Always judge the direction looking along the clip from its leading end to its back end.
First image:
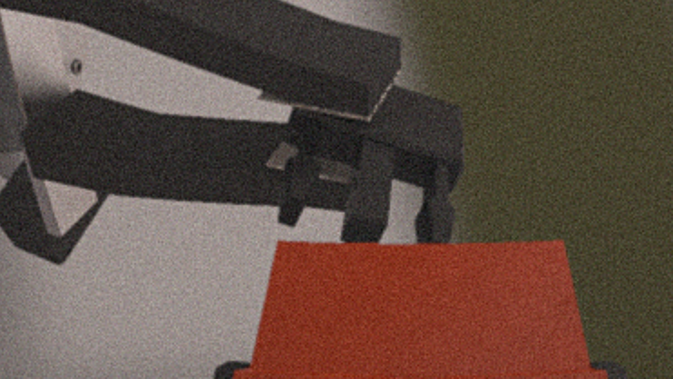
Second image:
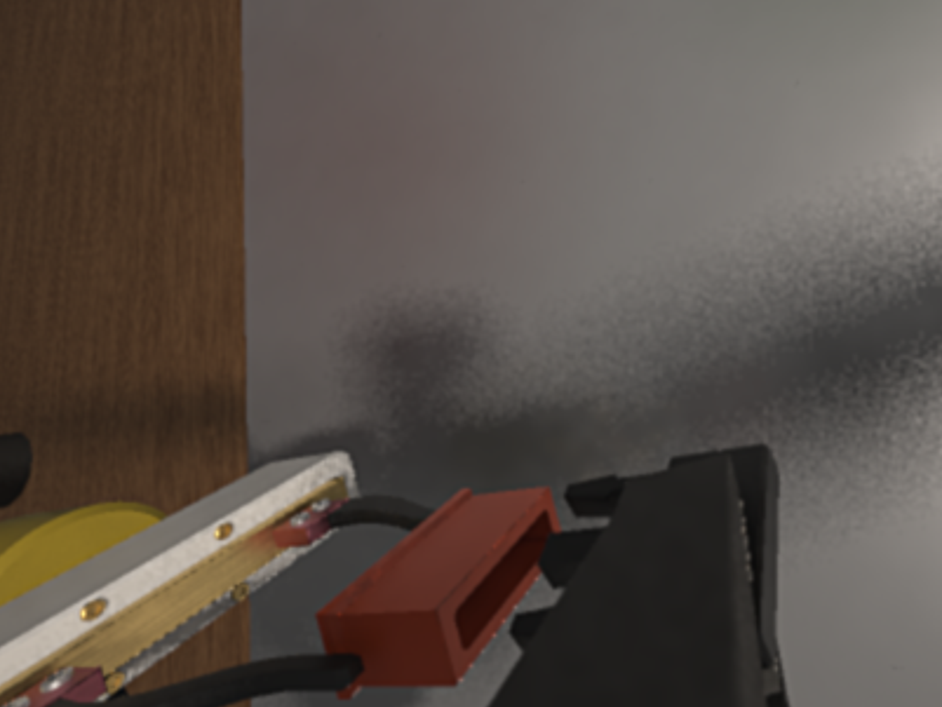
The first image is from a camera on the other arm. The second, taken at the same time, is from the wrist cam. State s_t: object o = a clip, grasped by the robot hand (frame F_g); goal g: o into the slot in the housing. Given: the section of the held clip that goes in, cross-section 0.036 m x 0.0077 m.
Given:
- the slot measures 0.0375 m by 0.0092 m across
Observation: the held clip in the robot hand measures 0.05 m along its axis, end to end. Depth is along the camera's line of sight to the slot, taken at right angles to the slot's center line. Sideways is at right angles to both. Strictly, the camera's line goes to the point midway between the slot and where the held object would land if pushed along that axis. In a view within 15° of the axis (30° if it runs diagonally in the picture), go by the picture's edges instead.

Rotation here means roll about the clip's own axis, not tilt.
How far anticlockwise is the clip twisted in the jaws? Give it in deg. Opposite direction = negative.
-21
